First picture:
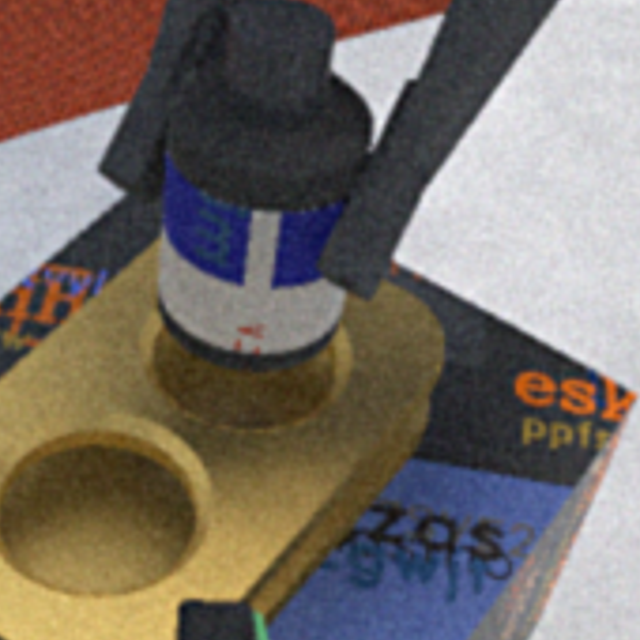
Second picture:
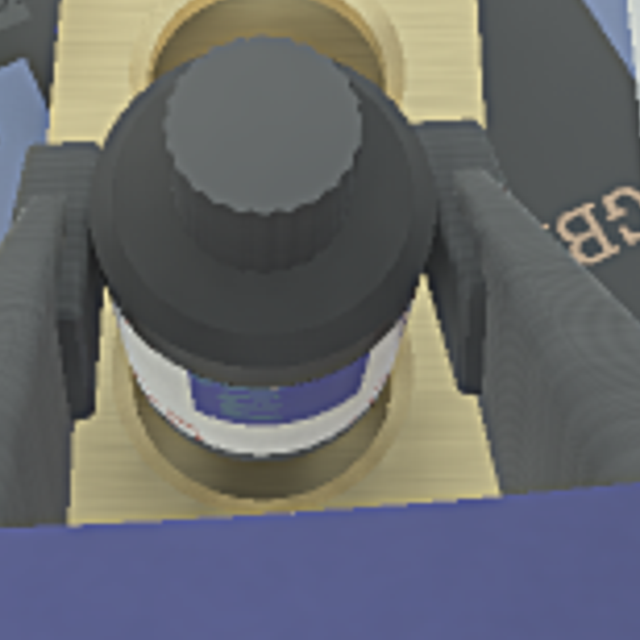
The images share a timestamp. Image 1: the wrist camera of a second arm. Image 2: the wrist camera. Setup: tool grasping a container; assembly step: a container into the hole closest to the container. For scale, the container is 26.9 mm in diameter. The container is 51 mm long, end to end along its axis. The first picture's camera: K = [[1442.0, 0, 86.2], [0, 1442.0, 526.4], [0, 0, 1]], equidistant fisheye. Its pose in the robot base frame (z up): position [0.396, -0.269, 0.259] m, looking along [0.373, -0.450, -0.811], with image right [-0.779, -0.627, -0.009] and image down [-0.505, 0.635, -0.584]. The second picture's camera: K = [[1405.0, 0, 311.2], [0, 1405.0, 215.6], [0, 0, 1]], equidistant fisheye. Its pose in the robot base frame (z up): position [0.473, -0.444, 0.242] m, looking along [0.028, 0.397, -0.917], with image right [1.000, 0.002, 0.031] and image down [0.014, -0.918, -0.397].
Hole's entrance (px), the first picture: (246, 349)
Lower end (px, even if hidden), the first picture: (248, 315)
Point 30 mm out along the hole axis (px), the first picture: (261, 201)
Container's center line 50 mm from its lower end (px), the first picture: (282, 30)
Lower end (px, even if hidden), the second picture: (261, 336)
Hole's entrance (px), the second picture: (262, 366)
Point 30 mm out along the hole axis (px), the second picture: (262, 263)
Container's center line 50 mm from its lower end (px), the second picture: (263, 128)
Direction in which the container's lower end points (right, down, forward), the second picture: [-0.04, 0.36, 0.93]
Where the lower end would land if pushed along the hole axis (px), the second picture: (261, 360)
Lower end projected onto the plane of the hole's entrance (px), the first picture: (244, 352)
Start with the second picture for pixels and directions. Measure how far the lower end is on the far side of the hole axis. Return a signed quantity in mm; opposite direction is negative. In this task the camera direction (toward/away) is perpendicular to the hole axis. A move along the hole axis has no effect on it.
0.7
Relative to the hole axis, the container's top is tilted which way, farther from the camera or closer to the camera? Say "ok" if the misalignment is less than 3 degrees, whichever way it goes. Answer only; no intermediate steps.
ok
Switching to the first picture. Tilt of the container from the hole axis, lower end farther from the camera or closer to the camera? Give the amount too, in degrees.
Closer, 2 degrees
